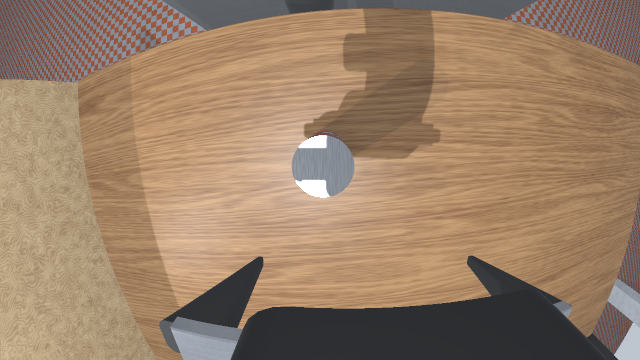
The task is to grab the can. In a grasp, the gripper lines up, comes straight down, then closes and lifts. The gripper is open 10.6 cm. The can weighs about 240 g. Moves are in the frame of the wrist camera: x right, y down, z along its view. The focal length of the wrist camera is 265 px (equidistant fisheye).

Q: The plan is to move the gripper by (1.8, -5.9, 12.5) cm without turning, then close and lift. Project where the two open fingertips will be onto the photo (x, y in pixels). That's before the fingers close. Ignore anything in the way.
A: (309, 159) and (419, 162)

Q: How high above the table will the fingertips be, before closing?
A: 10.6 cm

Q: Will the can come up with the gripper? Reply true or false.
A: false

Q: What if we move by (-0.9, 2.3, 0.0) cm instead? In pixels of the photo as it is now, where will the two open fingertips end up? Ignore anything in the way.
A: (249, 300) and (449, 300)

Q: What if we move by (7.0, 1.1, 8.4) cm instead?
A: (371, 243) and (483, 239)

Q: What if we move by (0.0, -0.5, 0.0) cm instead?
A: (263, 251) and (468, 250)

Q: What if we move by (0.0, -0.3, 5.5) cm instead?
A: (279, 233) and (429, 234)

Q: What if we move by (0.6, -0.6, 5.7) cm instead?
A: (288, 228) and (435, 229)

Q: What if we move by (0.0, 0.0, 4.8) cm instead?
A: (278, 239) and (432, 240)

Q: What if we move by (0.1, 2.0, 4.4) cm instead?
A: (279, 269) and (434, 269)

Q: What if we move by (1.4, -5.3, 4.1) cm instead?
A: (297, 158) and (456, 163)
